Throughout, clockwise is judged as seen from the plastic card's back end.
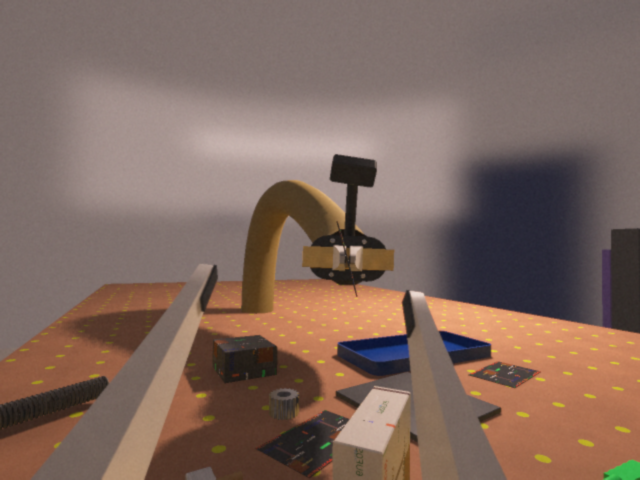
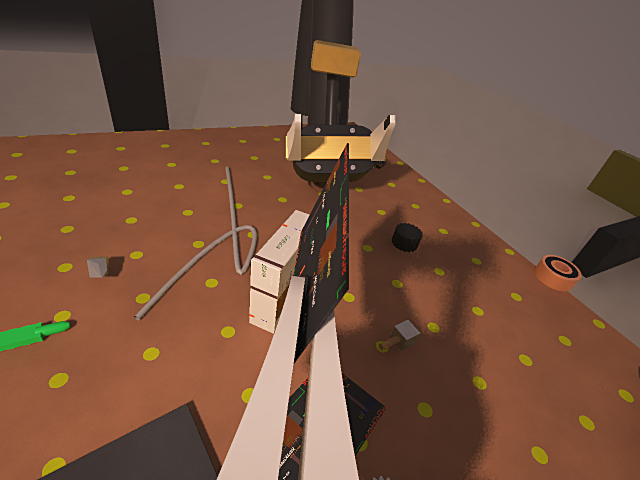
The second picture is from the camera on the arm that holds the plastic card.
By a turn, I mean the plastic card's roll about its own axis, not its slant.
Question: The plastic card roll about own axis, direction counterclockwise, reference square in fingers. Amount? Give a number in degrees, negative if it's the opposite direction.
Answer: -16.9

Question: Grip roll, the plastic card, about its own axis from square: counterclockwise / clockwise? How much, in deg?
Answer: clockwise, 16.9°
